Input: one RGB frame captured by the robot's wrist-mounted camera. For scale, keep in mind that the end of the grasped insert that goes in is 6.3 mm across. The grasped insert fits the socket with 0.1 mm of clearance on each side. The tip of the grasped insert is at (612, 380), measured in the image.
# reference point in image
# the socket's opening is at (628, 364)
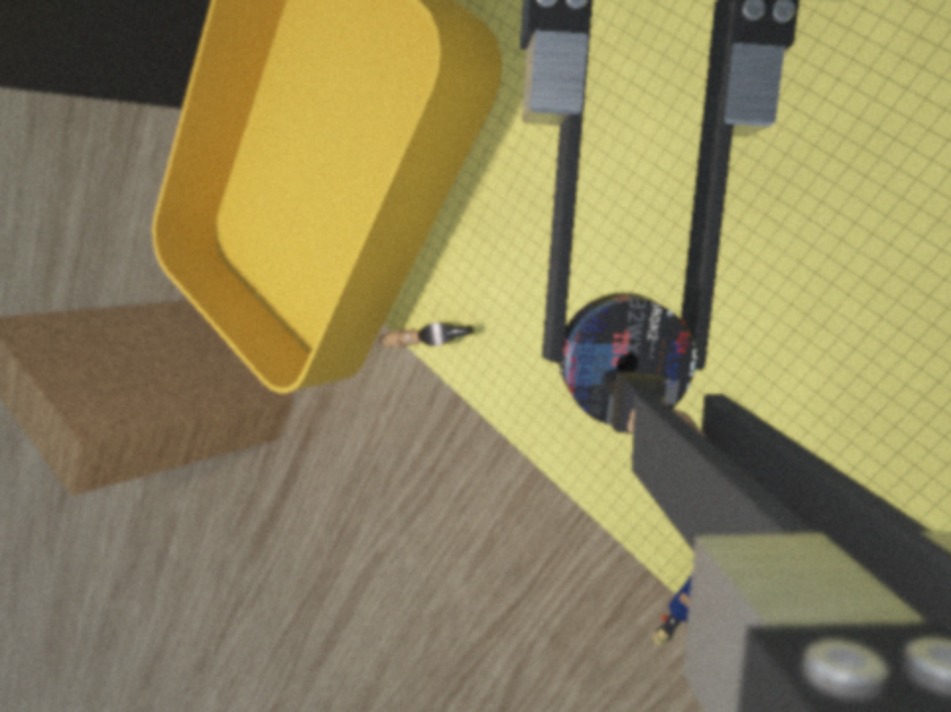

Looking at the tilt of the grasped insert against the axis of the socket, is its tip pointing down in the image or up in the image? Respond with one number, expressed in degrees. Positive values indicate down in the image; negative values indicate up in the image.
2
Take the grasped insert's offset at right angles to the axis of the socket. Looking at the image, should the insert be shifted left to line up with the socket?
No
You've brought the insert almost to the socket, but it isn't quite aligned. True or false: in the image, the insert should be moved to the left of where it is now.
False
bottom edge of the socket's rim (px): (627, 375)
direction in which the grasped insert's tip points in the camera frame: [-0.01, -0.29, 0.96]
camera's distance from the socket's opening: 23.5 cm
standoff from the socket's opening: 0.0168 m
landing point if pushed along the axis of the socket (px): (600, 364)
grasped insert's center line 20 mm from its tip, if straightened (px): (630, 401)
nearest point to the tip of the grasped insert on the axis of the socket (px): (643, 379)
